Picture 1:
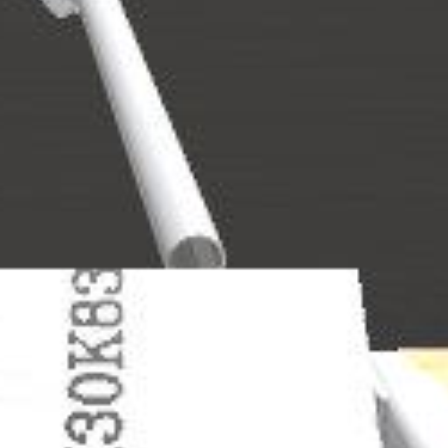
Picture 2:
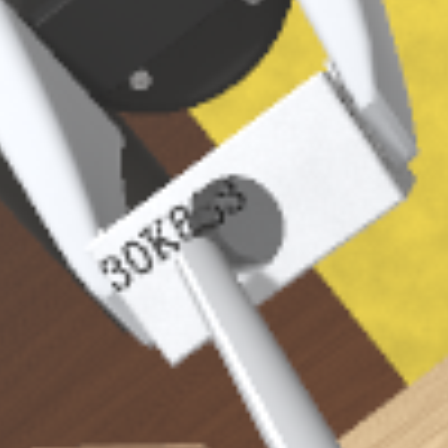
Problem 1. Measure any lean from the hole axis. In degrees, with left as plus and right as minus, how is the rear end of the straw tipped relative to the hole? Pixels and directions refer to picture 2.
-17°
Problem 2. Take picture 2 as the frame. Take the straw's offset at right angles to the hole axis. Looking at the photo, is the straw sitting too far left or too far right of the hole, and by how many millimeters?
Too far left, 5 mm
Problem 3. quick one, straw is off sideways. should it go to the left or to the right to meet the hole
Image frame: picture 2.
to the right
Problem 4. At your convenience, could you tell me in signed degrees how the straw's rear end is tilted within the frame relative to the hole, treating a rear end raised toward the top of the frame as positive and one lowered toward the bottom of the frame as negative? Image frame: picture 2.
-11°
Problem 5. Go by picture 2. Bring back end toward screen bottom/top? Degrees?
Toward screen top, 11°
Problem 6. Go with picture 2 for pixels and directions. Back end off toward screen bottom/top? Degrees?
Toward screen bottom, 11°
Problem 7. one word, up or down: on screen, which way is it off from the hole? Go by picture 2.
down
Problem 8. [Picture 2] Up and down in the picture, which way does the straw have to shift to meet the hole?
Up
